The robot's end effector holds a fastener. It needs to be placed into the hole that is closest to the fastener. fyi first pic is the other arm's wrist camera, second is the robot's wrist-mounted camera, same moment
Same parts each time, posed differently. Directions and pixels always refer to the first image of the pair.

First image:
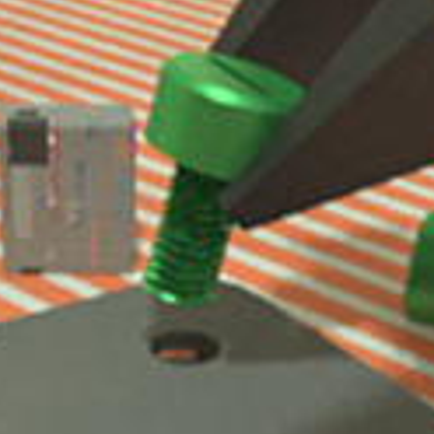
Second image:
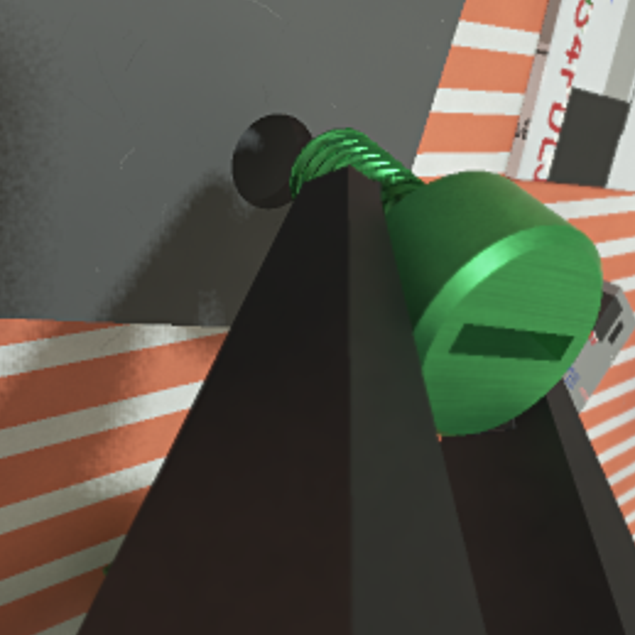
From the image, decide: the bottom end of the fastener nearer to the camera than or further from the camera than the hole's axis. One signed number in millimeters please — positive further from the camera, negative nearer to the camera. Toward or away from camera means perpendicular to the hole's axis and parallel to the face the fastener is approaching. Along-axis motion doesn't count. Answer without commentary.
-0.2

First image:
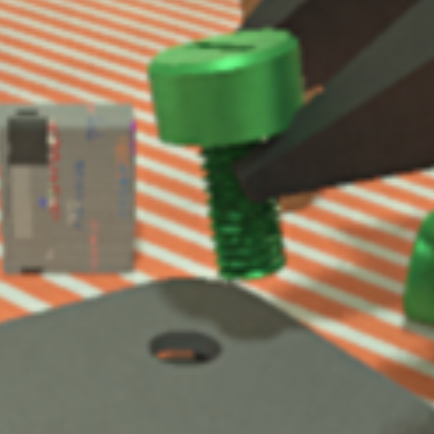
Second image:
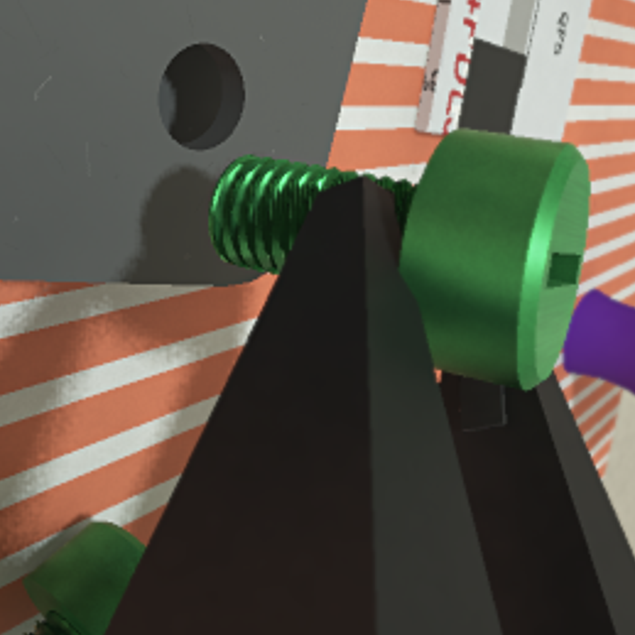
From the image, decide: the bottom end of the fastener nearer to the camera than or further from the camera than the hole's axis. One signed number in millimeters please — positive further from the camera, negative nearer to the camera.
5.7

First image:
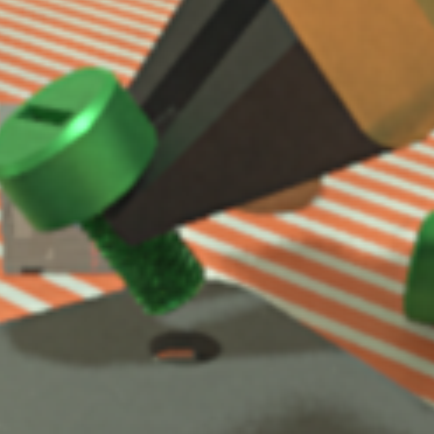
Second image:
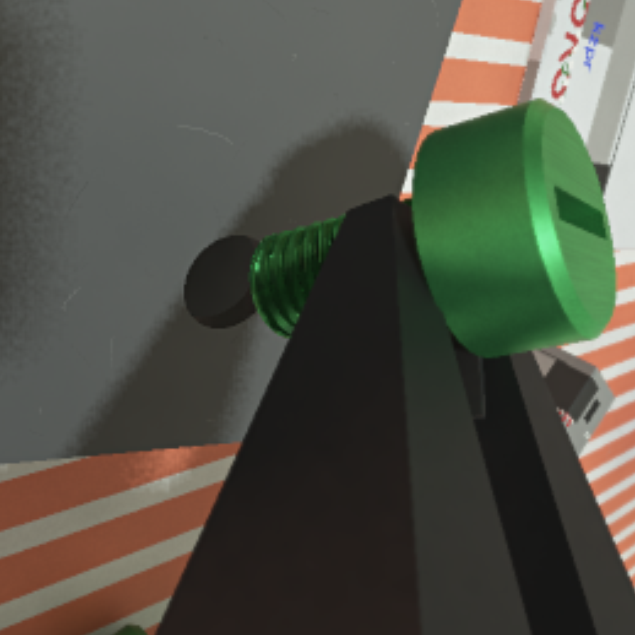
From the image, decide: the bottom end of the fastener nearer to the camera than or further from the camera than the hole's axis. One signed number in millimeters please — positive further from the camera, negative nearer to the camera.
-4.9
